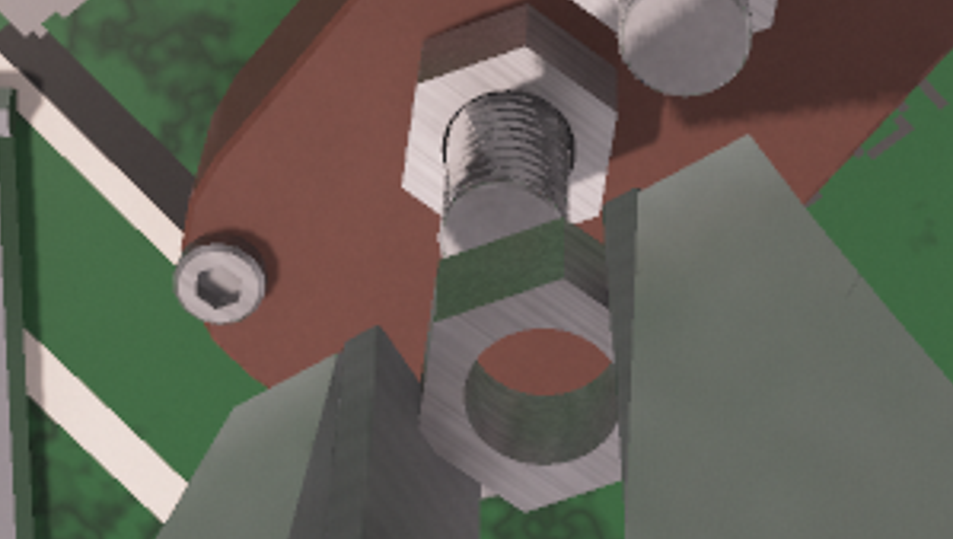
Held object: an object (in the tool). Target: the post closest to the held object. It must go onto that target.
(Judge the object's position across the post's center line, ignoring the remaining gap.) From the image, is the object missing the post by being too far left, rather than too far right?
No

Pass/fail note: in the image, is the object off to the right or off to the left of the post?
Off to the right

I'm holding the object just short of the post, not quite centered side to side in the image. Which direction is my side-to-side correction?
Leftward.

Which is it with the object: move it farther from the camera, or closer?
Move it farther from the camera, 2 mm.

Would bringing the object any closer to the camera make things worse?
Yes
